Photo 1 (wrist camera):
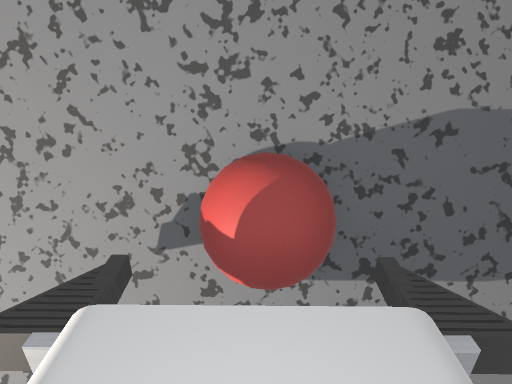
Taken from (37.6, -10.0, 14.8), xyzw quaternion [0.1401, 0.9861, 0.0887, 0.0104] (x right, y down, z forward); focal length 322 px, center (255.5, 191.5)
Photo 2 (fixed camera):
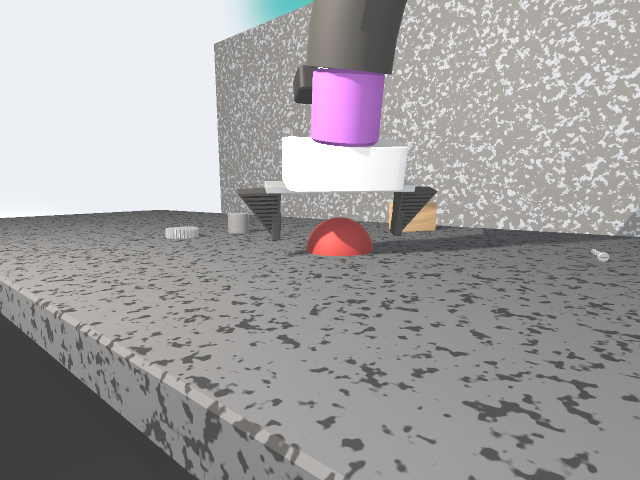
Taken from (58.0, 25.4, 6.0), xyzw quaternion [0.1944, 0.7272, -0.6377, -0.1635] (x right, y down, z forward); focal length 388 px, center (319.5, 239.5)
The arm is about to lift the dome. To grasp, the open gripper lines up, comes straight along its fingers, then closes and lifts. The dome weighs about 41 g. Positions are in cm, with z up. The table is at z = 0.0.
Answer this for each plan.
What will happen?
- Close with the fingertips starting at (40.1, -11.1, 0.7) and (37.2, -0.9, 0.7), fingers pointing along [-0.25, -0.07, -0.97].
It's held firmly, and lifts cleanly.
